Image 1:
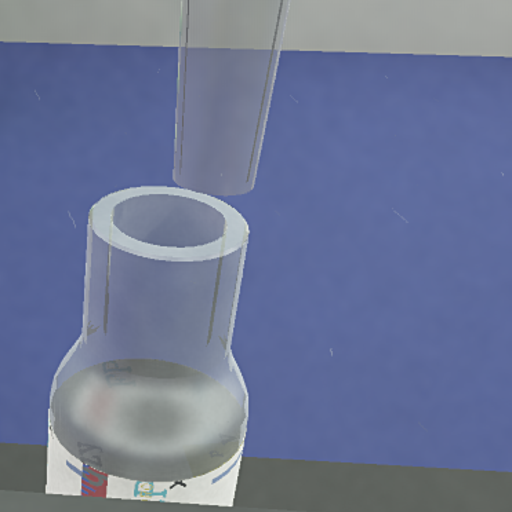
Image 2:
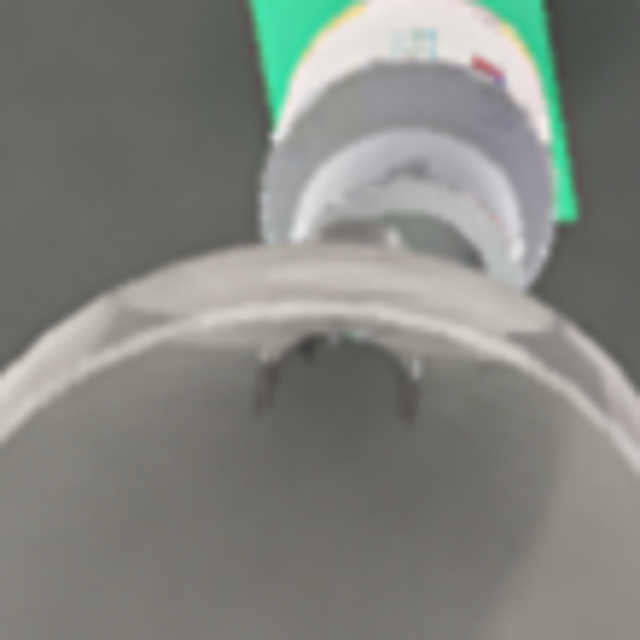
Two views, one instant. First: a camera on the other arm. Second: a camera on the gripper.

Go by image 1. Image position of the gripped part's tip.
(213, 181)
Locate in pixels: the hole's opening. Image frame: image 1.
(169, 219)
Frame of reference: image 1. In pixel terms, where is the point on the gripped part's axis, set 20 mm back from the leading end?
(232, 22)
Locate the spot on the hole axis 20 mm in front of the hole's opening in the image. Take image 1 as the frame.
(184, 78)
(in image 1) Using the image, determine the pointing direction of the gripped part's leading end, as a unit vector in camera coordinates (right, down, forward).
[-0.09, 0.87, 0.48]
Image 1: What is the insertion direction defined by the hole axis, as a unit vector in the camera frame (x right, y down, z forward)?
[-0.09, 0.82, 0.56]
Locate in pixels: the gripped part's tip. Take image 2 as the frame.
(350, 271)
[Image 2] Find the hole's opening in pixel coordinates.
(405, 294)
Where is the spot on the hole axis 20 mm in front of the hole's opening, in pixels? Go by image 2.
(400, 365)
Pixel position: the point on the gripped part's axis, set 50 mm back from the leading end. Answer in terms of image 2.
(319, 546)
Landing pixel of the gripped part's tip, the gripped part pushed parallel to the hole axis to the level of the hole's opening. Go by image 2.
(354, 245)
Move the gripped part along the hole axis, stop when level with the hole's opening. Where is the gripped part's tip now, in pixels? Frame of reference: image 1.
(205, 237)
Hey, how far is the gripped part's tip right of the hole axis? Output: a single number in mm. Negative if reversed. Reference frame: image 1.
+5
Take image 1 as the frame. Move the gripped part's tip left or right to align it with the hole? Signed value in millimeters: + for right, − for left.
-5
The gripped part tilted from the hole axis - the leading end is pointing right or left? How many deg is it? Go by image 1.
Right, 1°
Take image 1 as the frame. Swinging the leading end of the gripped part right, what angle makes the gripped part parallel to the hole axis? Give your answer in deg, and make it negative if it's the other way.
-1
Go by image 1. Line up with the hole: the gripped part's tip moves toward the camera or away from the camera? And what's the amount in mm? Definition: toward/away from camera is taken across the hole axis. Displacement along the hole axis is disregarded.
Away, 4 mm
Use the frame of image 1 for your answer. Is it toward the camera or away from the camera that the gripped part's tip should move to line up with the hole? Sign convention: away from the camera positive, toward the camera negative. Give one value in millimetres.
+4
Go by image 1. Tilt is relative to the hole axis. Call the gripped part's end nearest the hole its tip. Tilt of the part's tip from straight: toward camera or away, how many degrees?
Toward, 5°
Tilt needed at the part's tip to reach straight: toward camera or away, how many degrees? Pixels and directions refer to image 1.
Away, 5°
